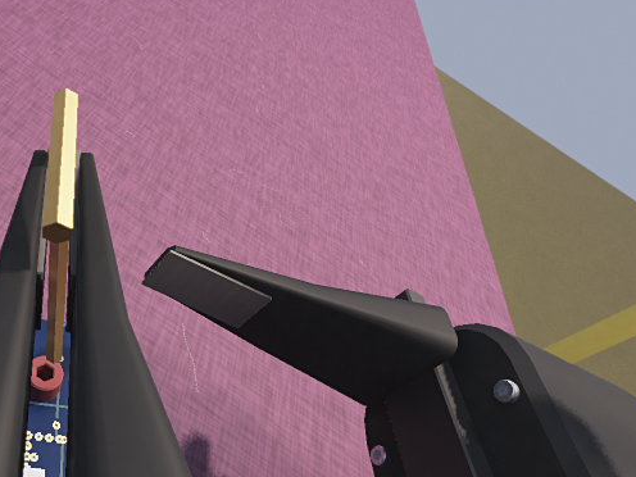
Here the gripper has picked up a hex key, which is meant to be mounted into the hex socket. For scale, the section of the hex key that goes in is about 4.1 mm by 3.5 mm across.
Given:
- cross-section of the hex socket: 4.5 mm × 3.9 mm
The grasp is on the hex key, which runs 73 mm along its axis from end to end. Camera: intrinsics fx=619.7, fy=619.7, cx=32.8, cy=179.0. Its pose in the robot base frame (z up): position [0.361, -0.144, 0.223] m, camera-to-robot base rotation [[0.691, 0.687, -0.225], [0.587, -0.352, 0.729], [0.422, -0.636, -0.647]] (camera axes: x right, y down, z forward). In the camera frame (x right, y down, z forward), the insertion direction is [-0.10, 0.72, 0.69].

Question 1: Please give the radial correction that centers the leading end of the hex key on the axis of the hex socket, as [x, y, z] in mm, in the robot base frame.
[-0.8, -1.0, -0.4]

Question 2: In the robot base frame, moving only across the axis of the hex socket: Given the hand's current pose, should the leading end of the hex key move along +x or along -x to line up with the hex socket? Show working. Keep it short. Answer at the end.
Move right ≈ -1.3 mm, along [0.84, 0.42, 0.33]
Move farther from the camera ≈ -0.5 mm, along [-0.46, 0.89, 0.05]
x: -1.3 × 0.84 + -0.5 × -0.46 = -0.9 mm
Answer: -x

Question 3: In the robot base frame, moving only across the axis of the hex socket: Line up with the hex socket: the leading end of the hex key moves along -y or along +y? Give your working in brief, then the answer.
Move right ≈ -1.3 mm, along [0.84, 0.42, 0.33]
Move farther from the camera ≈ -0.5 mm, along [-0.46, 0.89, 0.05]
y: -1.3 × 0.42 + -0.5 × 0.89 = -1.0 mm
Answer: -y

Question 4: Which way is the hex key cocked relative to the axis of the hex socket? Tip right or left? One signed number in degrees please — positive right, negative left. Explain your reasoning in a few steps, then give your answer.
Tip at (54, 356)
50 mm back along its center line: (60, 204)
If it were straight, that would be at (89, 205)
The difference has a component of 28.1 px left
At about 5.81 px/mm, that's 28.1 / 5.81 = 4.8 mm
Its rear end leans asin(4.8 / 50) = 6° that way, so its tip points right
Answer: 6

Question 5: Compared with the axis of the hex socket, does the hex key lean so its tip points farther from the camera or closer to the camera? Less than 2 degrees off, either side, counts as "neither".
neither

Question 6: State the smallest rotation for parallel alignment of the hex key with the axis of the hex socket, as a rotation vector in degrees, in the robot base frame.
[-4, 4, 0]

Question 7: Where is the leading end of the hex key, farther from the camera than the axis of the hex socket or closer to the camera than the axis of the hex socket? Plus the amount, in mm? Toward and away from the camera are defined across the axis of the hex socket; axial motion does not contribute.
Farther, 0.5 mm

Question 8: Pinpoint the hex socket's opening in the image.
(44, 372)

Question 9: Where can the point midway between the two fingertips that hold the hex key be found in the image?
(62, 177)

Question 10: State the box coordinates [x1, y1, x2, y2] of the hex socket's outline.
[36, 363, 53, 380]

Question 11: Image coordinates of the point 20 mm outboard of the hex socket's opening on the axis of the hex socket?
(55, 324)

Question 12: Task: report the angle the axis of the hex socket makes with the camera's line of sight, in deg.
30 degrees

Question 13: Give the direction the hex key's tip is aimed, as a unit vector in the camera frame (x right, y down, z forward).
[0.00, 0.72, 0.69]

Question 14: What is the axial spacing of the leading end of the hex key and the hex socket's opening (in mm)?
6.9 mm

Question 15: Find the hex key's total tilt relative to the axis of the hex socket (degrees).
6 degrees
